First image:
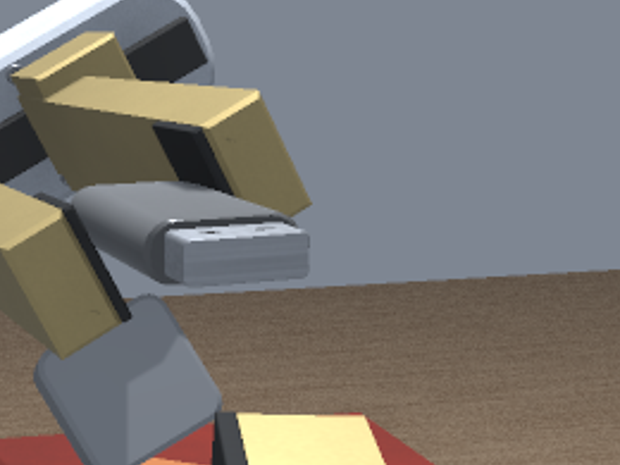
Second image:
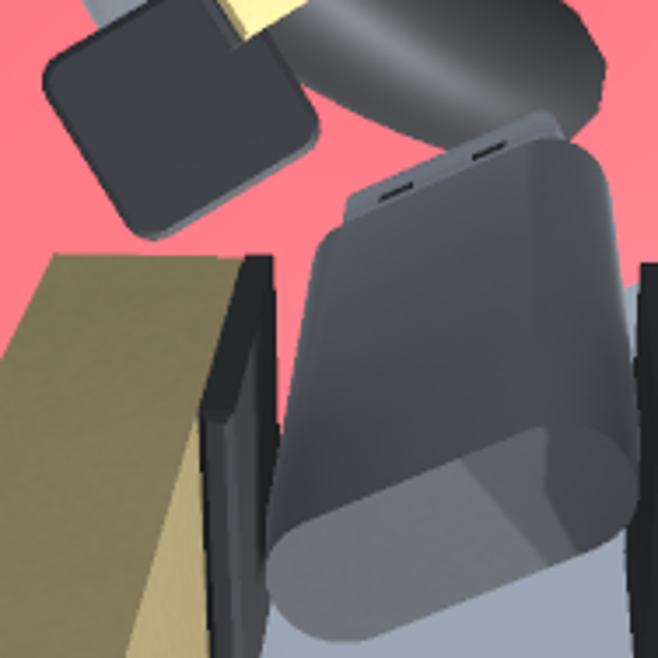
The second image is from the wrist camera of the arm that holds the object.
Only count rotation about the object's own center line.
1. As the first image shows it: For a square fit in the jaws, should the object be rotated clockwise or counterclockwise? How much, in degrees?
27.1° counterclockwise
